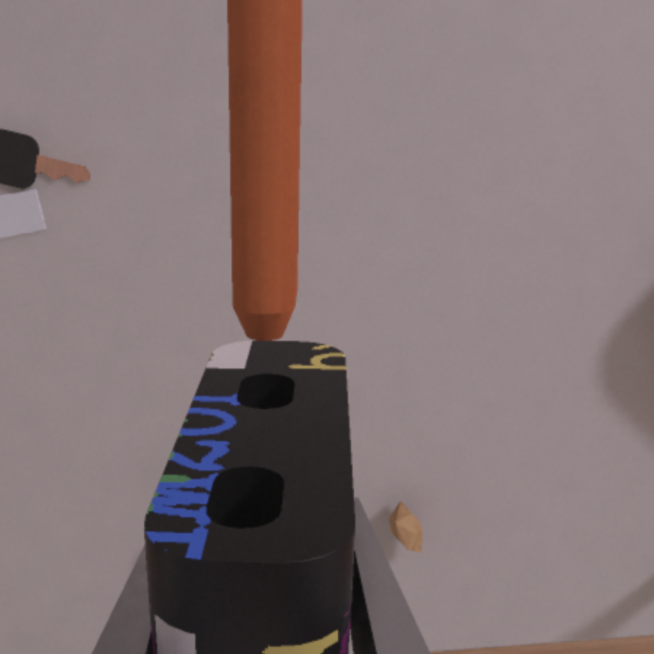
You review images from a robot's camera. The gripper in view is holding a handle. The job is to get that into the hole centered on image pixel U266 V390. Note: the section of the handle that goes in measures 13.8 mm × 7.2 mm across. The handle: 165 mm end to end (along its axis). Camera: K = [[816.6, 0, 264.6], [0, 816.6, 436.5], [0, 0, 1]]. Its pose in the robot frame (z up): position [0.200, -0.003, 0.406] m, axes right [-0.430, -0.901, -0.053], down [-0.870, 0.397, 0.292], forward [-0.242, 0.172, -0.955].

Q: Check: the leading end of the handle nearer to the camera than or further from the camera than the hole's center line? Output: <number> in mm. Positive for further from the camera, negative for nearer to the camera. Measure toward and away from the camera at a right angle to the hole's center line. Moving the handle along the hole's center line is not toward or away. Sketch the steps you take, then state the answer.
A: Leading end at (265, 330), hole at (266, 390)
Gap along the axis ≈ 17.7 mm
Pushed straight in, it lands at (265, 462)
Its miss has a component of 71.8 px nearer to the camera
Scale that way ≈ 2.78 px/mm
Offset = 71.8 / 2.78 = 25.8 mm
So: -25.8
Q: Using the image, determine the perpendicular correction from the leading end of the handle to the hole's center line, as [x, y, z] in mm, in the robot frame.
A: [3.5, -0.3, -25.5]
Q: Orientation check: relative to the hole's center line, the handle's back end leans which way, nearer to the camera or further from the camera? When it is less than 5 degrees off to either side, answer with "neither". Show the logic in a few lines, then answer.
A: If it were straight, the handle would be seen about 73° from end-on
It's seen about 73° from end-on
Its back end leans 73 - 73 = 0°
So: neither
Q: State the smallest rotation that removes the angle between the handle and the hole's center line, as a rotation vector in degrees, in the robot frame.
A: [0, 0, 0]
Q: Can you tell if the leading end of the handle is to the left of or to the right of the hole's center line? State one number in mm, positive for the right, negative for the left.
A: -0.1
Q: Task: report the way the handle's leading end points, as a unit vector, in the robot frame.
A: [-0.89, 0.43, -0.13]
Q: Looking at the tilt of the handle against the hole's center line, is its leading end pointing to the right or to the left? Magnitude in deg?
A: 0 degrees
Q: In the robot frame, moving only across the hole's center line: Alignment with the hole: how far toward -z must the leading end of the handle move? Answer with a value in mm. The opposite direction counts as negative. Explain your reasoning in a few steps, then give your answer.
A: Move to the right ≈ 0.1 mm, along [-0.43, -0.90, -0.05]
Move further from the camera ≈ 25.8 mm, along [0.14, -0.01, -0.99]
z: 0.1 × -0.05 + 25.8 × -0.99 = -25.5 mm
So: +25.5
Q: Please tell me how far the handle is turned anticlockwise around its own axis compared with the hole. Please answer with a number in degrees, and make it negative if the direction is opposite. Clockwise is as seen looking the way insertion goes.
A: 0
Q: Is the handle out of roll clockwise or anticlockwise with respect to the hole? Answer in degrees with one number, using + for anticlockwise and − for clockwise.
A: 0
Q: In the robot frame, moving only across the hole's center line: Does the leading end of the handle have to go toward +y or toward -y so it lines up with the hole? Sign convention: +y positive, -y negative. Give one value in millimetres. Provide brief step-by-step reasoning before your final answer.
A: Move to the right ≈ 0.1 mm, along [-0.43, -0.90, -0.05]
Move further from the camera ≈ 25.8 mm, along [0.14, -0.01, -0.99]
y: 0.1 × -0.9 + 25.8 × -0.01 = -0.3 mm
So: -0.3
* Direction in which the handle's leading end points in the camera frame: [0.00, 0.91, 0.42]
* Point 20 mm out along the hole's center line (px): (266, 263)
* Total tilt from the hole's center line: 0 degrees
